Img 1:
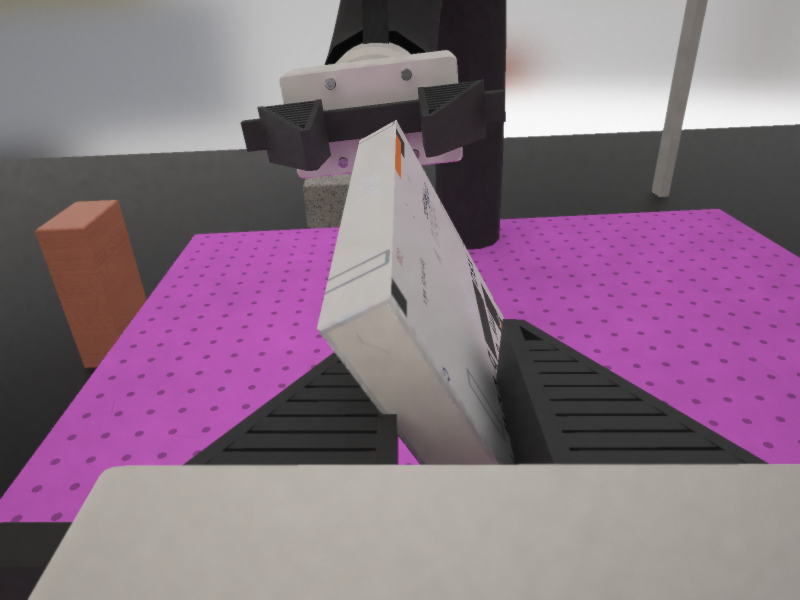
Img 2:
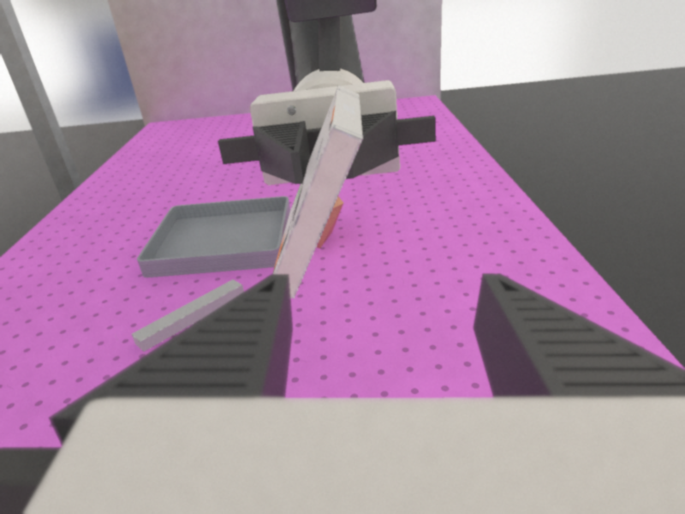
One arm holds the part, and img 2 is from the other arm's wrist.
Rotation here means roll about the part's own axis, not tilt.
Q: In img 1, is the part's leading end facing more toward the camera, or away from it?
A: Away
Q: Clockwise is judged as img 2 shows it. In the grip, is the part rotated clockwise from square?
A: Yes
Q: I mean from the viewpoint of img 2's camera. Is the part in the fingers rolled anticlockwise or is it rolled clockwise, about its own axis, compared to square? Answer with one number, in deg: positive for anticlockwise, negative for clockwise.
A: -29
